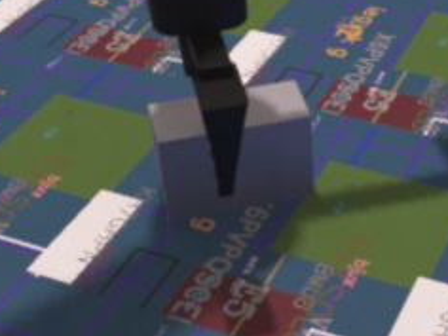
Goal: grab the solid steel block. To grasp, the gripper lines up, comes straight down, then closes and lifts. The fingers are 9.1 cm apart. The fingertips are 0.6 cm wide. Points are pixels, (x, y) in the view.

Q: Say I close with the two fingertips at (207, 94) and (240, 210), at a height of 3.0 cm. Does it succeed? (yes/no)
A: yes
